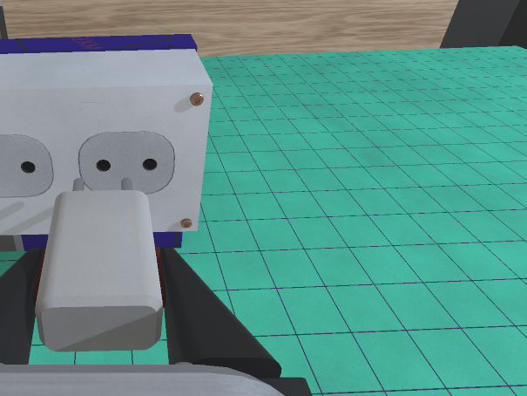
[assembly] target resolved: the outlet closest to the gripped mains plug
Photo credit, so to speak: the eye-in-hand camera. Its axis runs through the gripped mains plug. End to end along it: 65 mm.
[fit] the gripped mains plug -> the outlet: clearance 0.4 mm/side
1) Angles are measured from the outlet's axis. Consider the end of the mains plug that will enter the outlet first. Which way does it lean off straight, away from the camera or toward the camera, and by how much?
Away from the camera, 2°

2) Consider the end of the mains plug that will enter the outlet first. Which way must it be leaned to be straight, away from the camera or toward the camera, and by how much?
Toward the camera, 2°

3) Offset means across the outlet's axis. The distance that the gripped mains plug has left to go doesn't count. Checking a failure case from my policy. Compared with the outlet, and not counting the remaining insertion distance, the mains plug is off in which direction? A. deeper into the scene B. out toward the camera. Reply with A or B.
A

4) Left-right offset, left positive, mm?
9.6 mm

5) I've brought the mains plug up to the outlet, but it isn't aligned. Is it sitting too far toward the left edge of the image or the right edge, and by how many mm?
The left edge, 9.6 mm

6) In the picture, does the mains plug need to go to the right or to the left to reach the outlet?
It needs to go to the right.
